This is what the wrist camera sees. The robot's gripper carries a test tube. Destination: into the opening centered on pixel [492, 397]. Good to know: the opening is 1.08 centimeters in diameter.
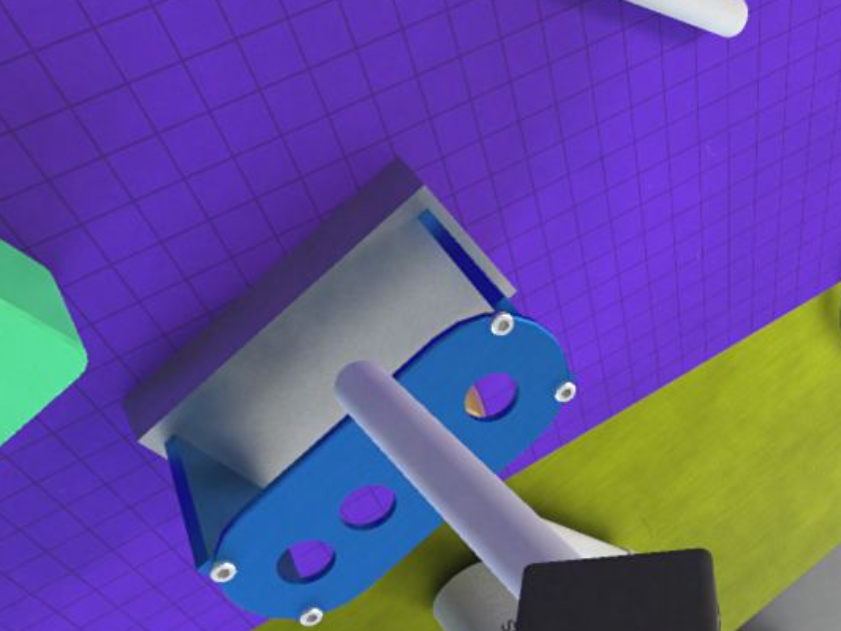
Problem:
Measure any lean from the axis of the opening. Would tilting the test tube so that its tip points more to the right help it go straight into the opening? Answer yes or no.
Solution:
yes
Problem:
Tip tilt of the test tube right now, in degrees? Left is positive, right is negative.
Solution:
+9°
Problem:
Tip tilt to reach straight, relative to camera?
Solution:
3° toward the camera.
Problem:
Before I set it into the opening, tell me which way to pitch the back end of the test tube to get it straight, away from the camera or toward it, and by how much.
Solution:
Away from the camera by 3°
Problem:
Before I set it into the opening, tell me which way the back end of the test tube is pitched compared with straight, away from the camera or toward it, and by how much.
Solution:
Toward the camera by 3°
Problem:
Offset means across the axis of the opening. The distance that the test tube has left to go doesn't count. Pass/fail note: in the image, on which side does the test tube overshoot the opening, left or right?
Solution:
Left
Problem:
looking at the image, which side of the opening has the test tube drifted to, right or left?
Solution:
left
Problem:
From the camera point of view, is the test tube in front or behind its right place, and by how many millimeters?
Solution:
In front, 21.8 mm
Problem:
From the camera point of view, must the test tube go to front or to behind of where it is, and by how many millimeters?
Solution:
To behind, 21.8 mm
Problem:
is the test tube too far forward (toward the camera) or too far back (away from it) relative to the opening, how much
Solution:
too far forward, 21.8 mm
